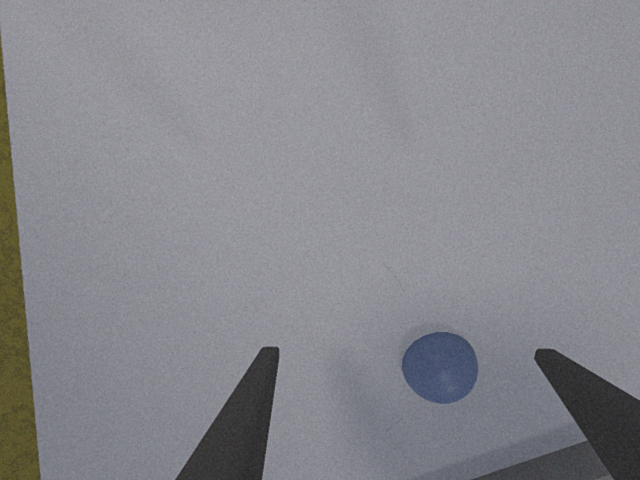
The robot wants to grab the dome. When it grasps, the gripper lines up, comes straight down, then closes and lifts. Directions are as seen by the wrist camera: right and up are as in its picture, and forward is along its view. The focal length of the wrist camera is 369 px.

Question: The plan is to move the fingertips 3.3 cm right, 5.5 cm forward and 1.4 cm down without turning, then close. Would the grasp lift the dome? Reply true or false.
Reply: false

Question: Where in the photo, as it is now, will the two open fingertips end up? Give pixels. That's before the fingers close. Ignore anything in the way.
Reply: [370, 347] and [537, 348]

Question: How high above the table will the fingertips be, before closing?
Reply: 1.2 cm
